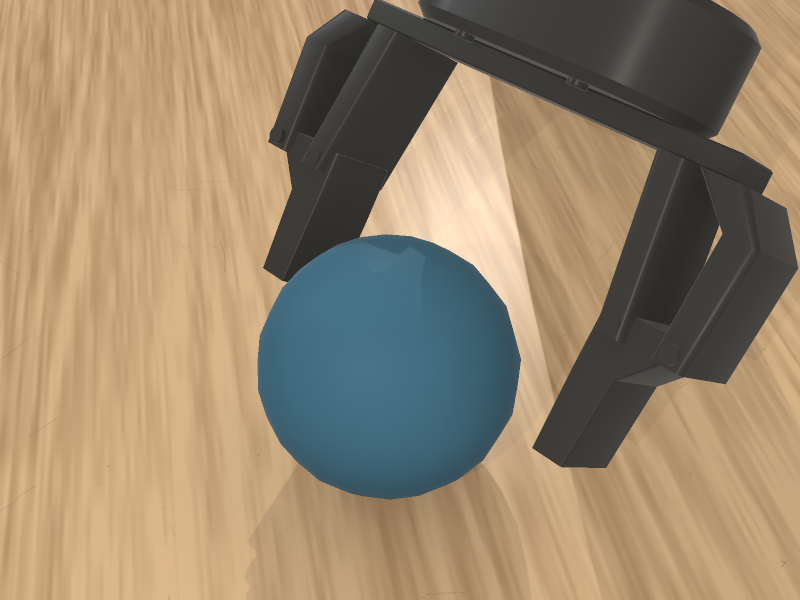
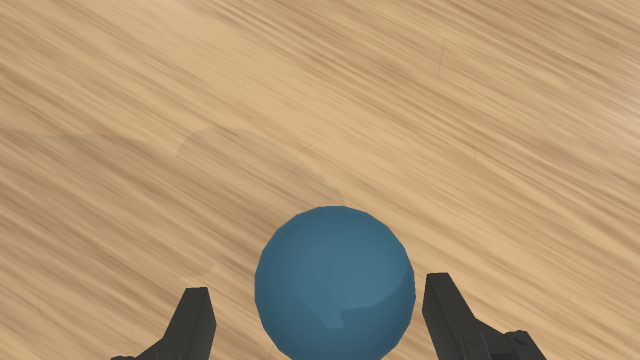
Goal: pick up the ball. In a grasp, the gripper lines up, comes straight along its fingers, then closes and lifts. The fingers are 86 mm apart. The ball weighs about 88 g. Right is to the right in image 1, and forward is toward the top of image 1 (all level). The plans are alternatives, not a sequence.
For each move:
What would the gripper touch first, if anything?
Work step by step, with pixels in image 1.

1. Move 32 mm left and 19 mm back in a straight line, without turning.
Path of the gripper's tip: [422, 360] to [288, 420]
Height above the table: 35 mm to 35 mm
Nothing is in the way.
Answer: Nothing

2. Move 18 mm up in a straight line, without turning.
Path of the gripper's tip: [422, 360] to [418, 305]
Height above the table: 35 mm to 53 mm
Nothing is in the way.
Answer: Nothing

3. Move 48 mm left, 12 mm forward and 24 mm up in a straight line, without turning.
Path of the gripper's tip: [422, 360] to [221, 262]
Height above the table: 35 mm to 59 mm
After 24 mm, a finger hits the ball at [487, 405].
Answer: The ball
